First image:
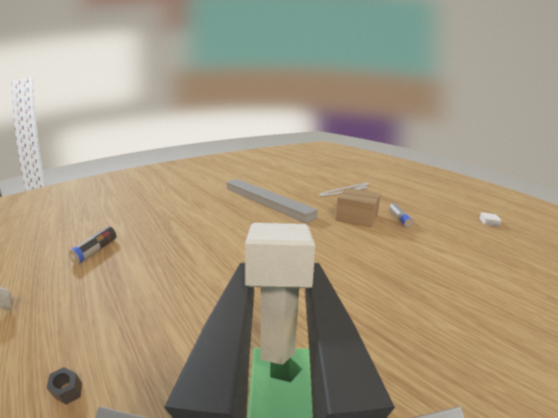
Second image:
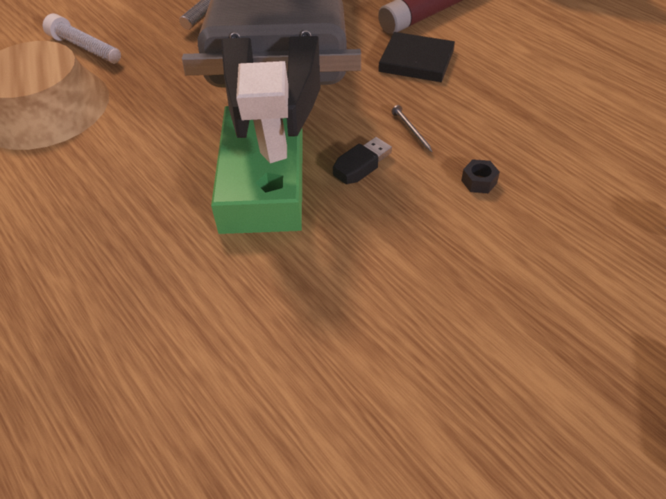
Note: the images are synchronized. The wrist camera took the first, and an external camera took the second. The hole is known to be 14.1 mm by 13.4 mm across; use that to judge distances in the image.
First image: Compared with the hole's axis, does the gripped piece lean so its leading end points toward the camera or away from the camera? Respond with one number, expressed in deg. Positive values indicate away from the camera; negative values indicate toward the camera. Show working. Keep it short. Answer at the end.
Leading end at (276, 352)
30 mm back along its center line: (278, 281)
If it were straight, that would be at (277, 289)
The difference has a component of 9.0 px away from the camera
At about 1.88 px/mm, that's 9.0 / 1.88 = 4.8 mm
Its top leans asin(4.8 / 30) = 9° that way, so its leading end points toward the camera
Answer: -9
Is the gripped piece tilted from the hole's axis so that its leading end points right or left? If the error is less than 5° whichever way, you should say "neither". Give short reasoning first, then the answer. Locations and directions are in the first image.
Leading end at (276, 352)
30 mm back along its center line: (278, 281)
If it were straight, that would be at (277, 289)
The difference has a component of 1.1 px right
At about 3.2 px/mm, that's 1.1 / 3.2 = 0.3 mm
Its top leans asin(0.3 / 30) = 1° that way, so its leading end points left
Answer: neither
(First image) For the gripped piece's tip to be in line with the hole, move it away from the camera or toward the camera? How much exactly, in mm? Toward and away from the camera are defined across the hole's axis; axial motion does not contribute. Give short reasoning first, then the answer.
The first image: leading end at (276, 352), hole at (284, 369)
The second image: leading end at (274, 152), hole at (270, 182)
Let g be the gap along the axis, d the offset away from the first image's camera, and s the offset to the right in the first image
s ≈ -3.4 mm
In the first image it looks 6.1 mm out along the axis: 0.61 g + 0.79 d + 0.02 s = 6.1
In the second image it looks 13.5 mm out along the axis: 0.72 g - 0.68 d + 0.11 s = 13.5
Solving: g = 15.4 mm, d = -4.1 mm
Answer: 4.1 mm away
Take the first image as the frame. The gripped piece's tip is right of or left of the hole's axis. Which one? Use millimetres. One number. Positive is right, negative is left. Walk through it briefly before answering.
Leading end at (276, 352), hole at (284, 369)
Gap along the axis ≈ 15.4 mm
Pushed straight in, it lands at (276, 376)
Its miss has a component of 8.4 px left
Scale that way ≈ 2.49 px/mm
Offset = 8.4 / 2.49 = 3.4 mm
Answer: -3.4
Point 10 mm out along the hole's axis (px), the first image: (285, 354)
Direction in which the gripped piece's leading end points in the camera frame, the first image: [-0.03, 0.97, 0.22]
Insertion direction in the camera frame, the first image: [-0.01, 0.93, 0.37]
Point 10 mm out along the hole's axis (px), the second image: (268, 166)
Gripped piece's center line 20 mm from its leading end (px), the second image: (269, 123)
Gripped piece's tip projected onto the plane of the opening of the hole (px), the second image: (278, 176)
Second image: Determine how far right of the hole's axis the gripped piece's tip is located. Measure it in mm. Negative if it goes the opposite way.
4.0
